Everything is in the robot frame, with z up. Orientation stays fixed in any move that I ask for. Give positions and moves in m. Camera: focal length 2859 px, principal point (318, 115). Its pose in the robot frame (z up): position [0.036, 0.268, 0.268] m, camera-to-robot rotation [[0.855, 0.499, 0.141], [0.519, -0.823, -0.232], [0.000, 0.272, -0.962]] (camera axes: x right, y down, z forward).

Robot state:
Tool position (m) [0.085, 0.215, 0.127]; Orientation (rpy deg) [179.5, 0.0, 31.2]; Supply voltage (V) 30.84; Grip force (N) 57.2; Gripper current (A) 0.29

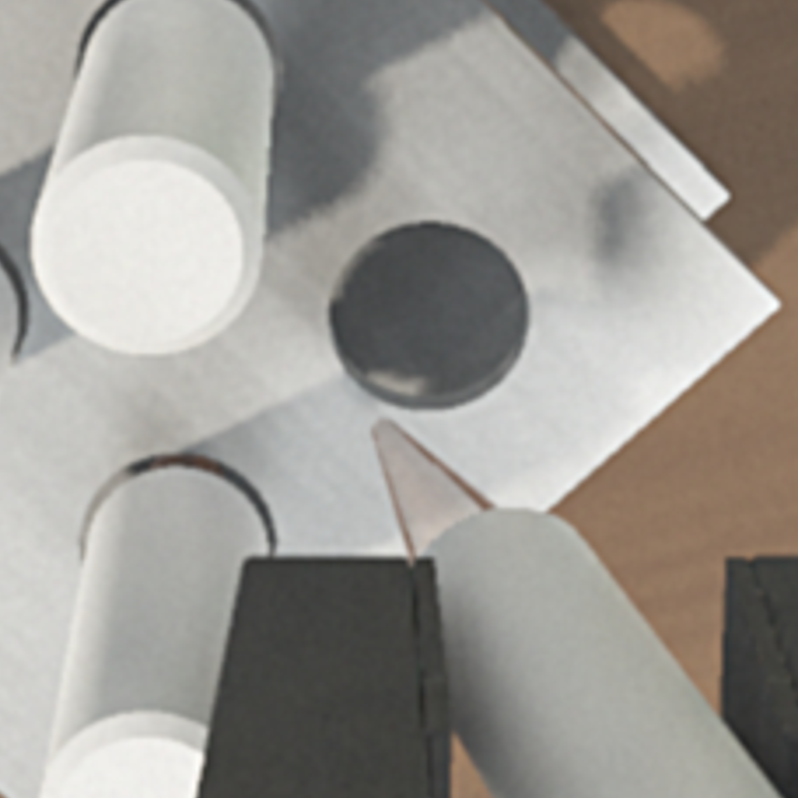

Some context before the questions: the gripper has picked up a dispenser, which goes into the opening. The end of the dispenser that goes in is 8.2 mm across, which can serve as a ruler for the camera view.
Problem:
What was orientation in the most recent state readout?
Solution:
[179.5, 0.0, 31.2]
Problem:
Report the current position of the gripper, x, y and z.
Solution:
[0.085, 0.215, 0.127]
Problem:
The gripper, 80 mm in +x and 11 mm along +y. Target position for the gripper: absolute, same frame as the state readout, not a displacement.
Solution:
[0.165, 0.226, 0.127]
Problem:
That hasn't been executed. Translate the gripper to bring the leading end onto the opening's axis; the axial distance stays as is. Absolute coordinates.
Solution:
[0.084, 0.222, 0.127]
